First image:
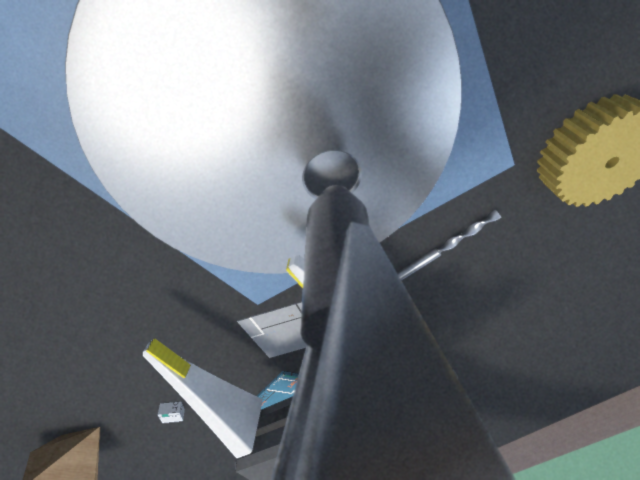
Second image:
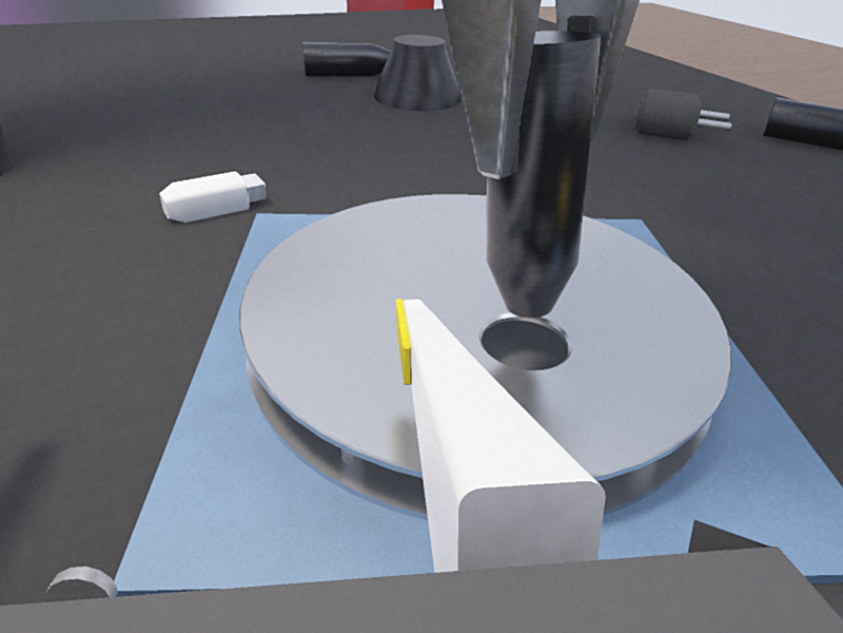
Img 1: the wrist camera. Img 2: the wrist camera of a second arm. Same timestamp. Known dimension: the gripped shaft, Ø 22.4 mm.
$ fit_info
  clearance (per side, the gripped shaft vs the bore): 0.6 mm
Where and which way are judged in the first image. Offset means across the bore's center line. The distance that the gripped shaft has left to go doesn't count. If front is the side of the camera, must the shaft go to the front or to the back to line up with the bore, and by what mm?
To the front, 1.8 mm.

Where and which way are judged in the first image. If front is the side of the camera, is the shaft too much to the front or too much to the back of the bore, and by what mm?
Too much to the back, 1.8 mm.

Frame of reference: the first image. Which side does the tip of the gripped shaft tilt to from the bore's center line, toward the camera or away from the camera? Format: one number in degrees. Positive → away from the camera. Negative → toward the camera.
3.8

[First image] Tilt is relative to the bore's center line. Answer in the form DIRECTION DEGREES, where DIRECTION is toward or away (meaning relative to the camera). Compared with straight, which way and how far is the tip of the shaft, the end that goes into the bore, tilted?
away 3.8

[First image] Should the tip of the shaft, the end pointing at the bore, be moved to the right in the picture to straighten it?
No

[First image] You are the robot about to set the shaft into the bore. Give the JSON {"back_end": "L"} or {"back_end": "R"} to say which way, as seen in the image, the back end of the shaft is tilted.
{"back_end": "L"}
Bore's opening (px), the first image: (332, 177)
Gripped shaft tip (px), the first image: (336, 198)
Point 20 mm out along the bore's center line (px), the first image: (339, 206)
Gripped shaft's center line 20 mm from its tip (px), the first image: (337, 229)
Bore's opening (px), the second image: (525, 339)
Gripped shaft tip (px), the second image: (529, 306)
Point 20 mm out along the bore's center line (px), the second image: (536, 277)
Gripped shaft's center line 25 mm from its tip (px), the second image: (534, 213)
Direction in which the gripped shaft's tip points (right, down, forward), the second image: [0.04, 0.86, 0.51]
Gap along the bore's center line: 12.2 mm
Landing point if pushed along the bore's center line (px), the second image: (522, 343)
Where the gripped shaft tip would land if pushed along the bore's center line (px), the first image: (331, 181)

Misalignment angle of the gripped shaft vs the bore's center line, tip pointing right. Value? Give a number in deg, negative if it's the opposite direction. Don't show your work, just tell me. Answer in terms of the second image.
6.0

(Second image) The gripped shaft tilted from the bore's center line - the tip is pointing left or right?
Right

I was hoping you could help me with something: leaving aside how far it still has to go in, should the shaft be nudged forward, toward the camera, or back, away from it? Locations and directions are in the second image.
back

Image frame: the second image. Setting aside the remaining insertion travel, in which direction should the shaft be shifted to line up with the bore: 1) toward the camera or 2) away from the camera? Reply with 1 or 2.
2
